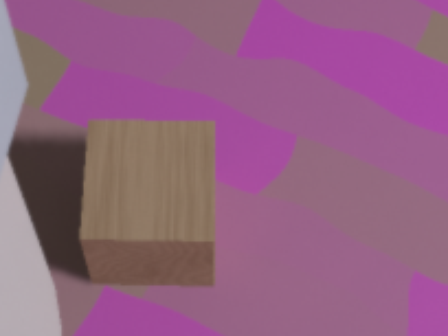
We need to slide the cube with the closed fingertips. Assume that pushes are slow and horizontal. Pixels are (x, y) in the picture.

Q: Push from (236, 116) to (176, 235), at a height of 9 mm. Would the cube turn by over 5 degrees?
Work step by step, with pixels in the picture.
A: In the picture, it goes mostly down.
The center of mass is at (152, 204). Projected to the push's height, it's at (154, 216).
The push's line passes right of the center of mass.
Pushing down, right of the center of mass, turns it clockwise.
Answer: Yes
